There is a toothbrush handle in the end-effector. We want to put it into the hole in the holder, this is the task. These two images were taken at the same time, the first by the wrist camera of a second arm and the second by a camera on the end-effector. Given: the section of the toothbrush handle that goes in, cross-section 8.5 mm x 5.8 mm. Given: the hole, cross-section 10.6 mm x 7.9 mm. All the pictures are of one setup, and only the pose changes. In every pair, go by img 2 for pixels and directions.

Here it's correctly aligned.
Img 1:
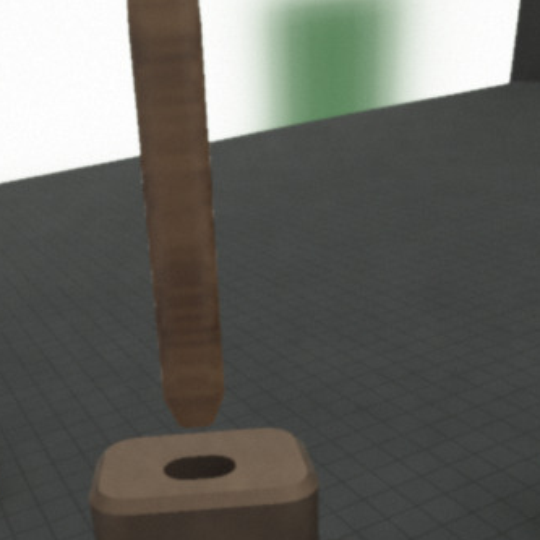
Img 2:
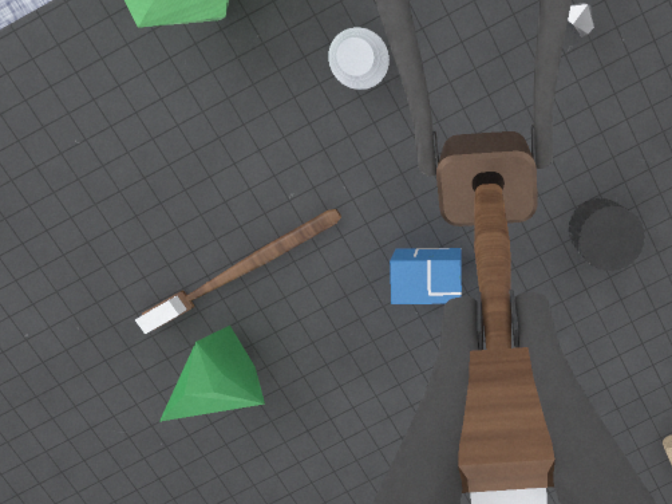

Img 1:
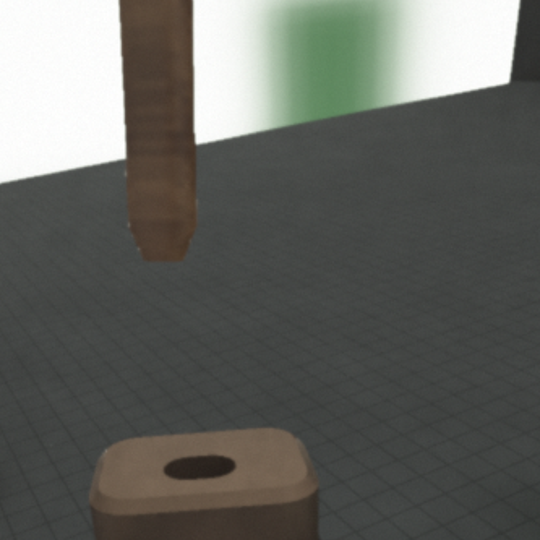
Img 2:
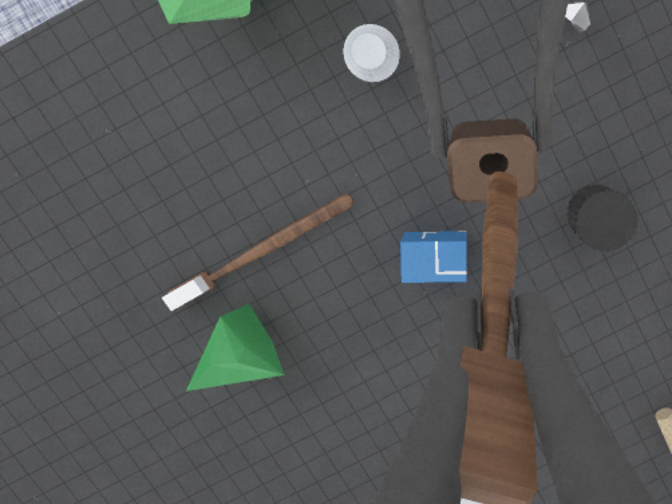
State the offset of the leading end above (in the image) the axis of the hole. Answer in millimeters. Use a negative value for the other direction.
2.8
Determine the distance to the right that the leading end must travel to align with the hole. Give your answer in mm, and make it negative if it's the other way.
-2.3
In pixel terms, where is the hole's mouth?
(493, 164)

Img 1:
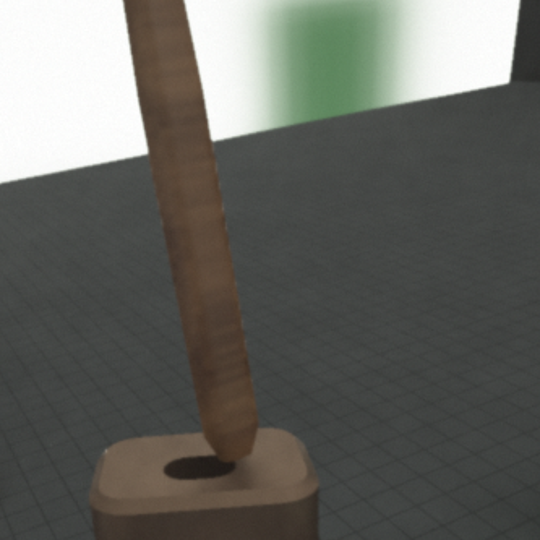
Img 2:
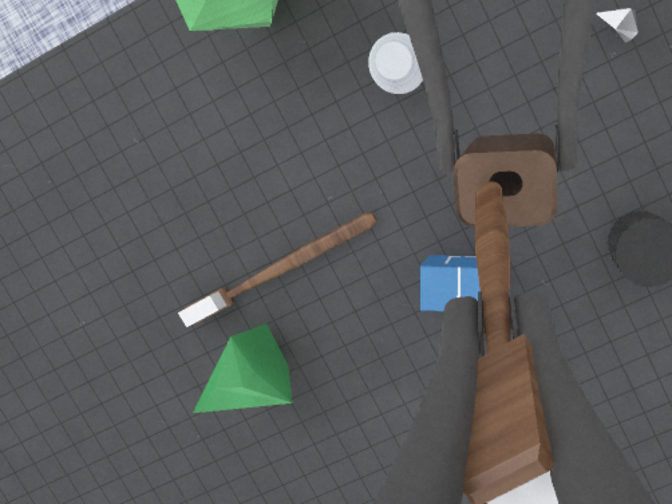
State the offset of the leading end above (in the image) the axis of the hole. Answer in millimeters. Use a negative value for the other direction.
-1.8
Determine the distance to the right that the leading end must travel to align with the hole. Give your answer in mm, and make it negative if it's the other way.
5.3
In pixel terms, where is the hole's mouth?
(505, 183)

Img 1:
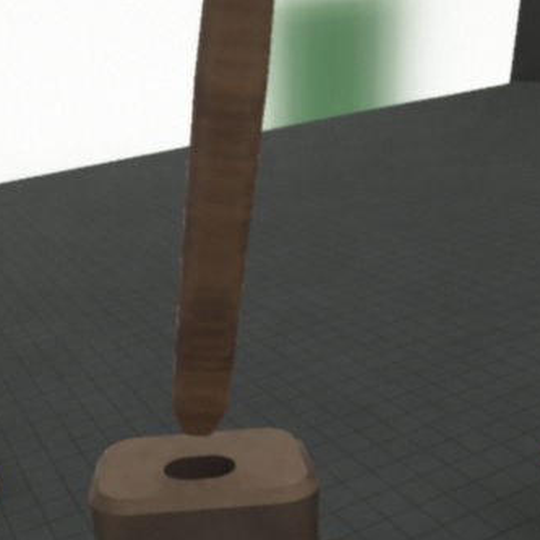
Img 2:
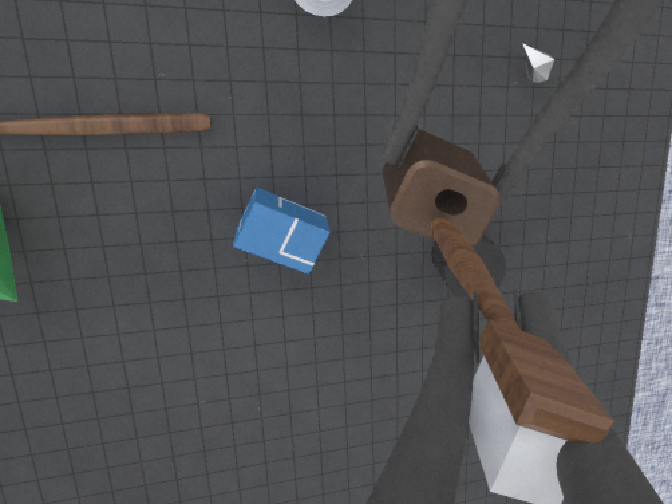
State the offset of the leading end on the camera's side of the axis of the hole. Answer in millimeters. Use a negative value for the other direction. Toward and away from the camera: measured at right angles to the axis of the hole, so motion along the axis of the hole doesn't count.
-5.2
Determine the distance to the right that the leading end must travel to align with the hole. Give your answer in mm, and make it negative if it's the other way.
5.6
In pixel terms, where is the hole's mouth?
(451, 202)

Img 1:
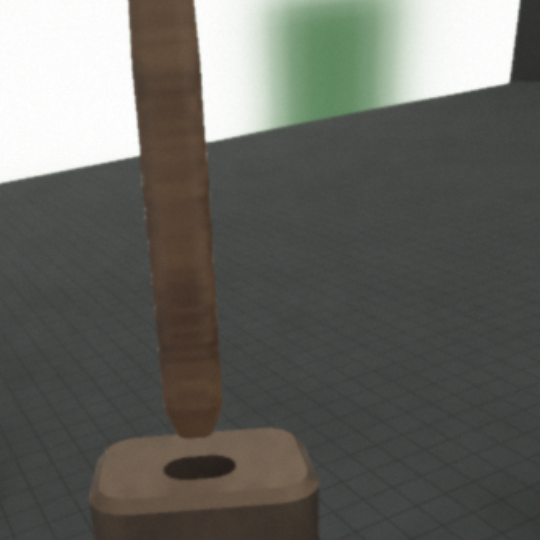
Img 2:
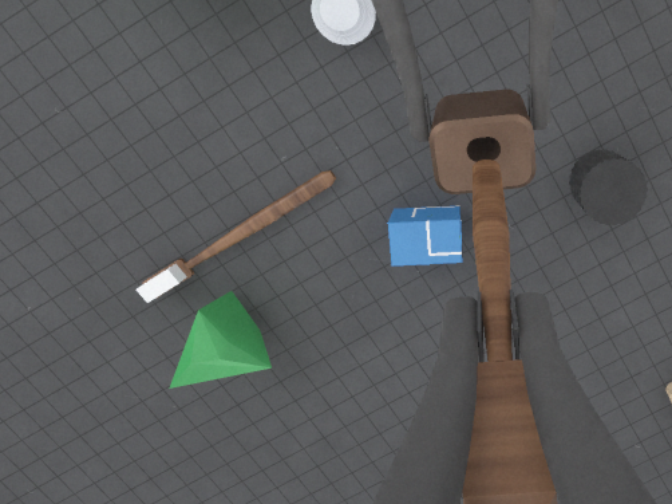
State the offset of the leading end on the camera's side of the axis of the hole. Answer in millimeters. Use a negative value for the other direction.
-3.7
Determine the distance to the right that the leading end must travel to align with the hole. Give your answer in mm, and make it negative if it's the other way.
-0.3
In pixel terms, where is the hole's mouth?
(483, 149)
